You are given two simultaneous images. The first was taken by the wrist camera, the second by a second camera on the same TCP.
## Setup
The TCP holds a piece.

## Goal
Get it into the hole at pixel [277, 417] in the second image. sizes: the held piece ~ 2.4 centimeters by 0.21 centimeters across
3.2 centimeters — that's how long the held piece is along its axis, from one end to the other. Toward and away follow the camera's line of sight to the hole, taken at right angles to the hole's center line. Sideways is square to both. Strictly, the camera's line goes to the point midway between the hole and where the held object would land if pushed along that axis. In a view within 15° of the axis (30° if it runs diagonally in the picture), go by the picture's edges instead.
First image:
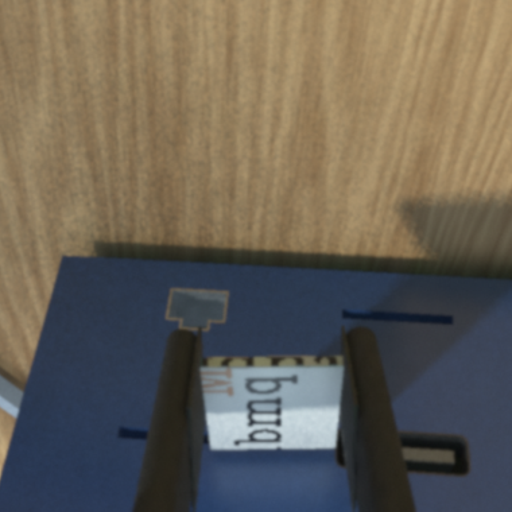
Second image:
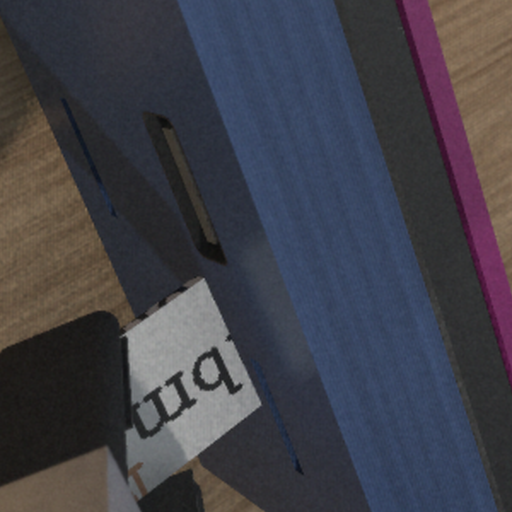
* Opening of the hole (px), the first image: (178, 436)
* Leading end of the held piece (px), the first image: (272, 443)
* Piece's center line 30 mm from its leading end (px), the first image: (271, 367)
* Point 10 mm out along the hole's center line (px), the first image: (173, 413)
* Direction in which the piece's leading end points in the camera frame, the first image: [0.02, 0.68, 0.73]
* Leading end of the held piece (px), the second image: (230, 340)
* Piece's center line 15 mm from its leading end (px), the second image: (155, 395)
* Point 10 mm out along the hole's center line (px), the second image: (232, 453)
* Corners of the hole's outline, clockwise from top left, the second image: (249, 357), (258, 362), (304, 476), (295, 470)
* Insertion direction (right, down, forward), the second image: [0.80, -0.49, 0.35]
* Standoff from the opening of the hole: 3 mm
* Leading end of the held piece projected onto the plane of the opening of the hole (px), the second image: (246, 328)
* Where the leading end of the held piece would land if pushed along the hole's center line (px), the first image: (273, 451)
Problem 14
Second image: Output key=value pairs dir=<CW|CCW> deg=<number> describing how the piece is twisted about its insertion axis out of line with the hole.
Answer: dir=CCW deg=5
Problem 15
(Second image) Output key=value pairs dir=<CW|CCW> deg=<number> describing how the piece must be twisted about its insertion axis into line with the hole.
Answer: dir=CW deg=5
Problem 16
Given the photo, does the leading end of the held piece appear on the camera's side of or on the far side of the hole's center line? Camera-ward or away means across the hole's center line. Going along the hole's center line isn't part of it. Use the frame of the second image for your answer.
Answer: Camera's side
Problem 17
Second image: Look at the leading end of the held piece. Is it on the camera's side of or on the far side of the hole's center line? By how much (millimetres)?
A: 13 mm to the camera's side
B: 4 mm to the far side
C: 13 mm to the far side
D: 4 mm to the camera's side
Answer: A
